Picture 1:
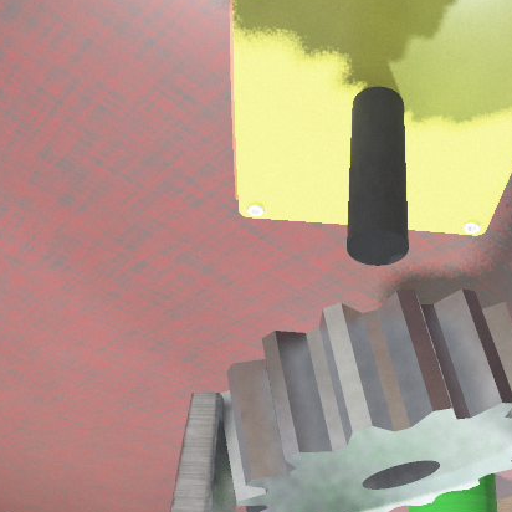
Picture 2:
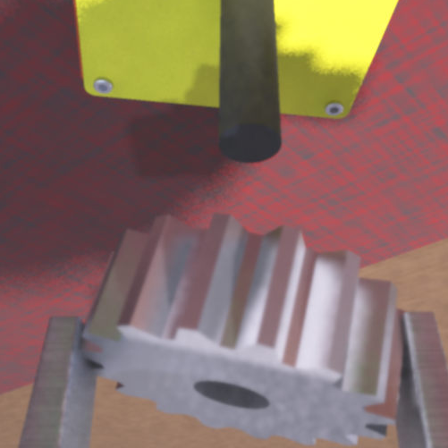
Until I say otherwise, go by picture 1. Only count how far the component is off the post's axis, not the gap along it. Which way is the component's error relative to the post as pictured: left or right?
Left

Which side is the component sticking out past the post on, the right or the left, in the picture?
left

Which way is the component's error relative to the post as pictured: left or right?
Left

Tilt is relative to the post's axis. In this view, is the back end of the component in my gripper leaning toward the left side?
No

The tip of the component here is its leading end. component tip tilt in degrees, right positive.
-14

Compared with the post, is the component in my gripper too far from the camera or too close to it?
It's too close to the camera.

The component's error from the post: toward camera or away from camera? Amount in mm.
Toward camera, 5.7 mm.

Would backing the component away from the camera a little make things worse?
No
